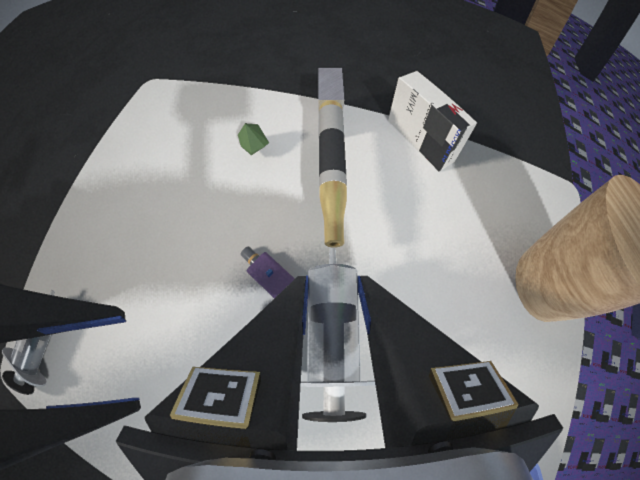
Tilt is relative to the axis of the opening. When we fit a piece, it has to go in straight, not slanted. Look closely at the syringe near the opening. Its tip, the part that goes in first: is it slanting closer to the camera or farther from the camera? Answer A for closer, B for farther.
B
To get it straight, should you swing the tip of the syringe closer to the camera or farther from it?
closer
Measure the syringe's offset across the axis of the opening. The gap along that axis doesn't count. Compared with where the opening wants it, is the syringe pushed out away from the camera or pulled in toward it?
Pulled in
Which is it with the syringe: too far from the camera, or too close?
Too close to the camera, 2.2 mm.
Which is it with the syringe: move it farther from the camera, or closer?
Move it farther from the camera, 2.2 mm.
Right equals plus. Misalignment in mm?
-1.0 mm
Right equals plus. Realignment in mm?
1.0 mm
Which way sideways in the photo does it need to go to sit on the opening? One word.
right
